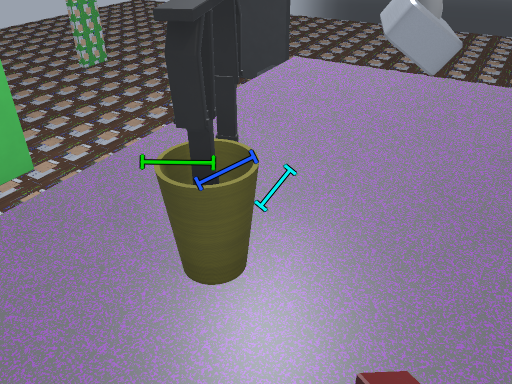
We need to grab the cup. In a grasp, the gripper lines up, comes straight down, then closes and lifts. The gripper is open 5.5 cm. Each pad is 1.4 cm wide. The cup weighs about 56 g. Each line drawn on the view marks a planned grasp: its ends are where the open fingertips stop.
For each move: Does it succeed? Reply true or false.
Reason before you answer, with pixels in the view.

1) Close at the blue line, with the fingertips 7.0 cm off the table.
Open fingertips: (198, 183) and (253, 156)
Way in: clear.
The fingers overlap it by 1.9 cm from their tips.
Width at the pads: 0.7 cm
Once gripped, the pads press on it about 10° from head-on.
Weight: about 56 g
Center of mass: (211, 217), 3.2 cm horizontally from the middle of where it's gripped
The pads can hold that.
Answer: true
